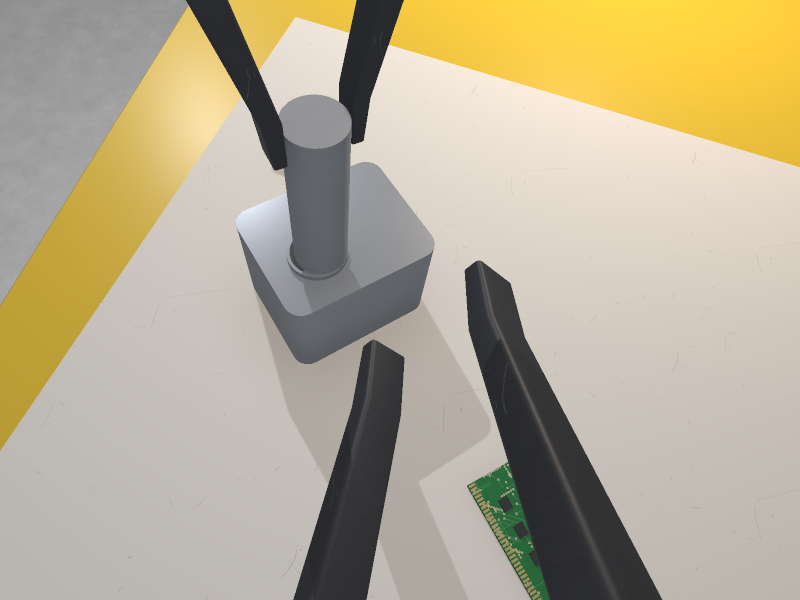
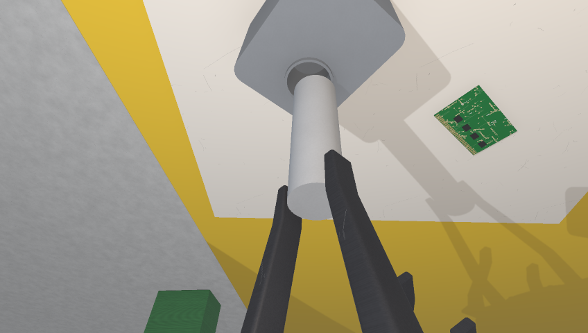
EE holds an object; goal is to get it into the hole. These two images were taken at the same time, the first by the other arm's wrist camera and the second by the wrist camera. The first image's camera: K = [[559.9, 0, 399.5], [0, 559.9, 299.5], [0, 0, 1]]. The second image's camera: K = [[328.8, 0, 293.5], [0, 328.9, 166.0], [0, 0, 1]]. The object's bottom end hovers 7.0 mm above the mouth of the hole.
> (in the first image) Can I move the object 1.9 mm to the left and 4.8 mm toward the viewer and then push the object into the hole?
No. That move goes the wrong way. Move the object 1.9 mm to the left and 4.8 mm away from the viewer. Then push it straight in.
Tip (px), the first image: (321, 251)
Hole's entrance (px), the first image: (317, 251)
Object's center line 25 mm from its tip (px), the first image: (319, 221)
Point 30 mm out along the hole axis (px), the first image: (314, 214)
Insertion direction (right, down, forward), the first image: [-0.09, 0.47, 0.88]
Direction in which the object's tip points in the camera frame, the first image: [-0.10, 0.46, 0.88]
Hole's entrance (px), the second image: (308, 82)
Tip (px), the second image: (314, 93)
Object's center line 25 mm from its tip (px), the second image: (315, 118)
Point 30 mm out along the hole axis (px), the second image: (307, 110)
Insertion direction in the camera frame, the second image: [0.05, -0.70, 0.71]
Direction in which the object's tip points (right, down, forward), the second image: [0.04, -0.71, 0.71]
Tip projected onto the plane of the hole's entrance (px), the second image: (314, 87)
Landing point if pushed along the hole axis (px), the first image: (321, 259)
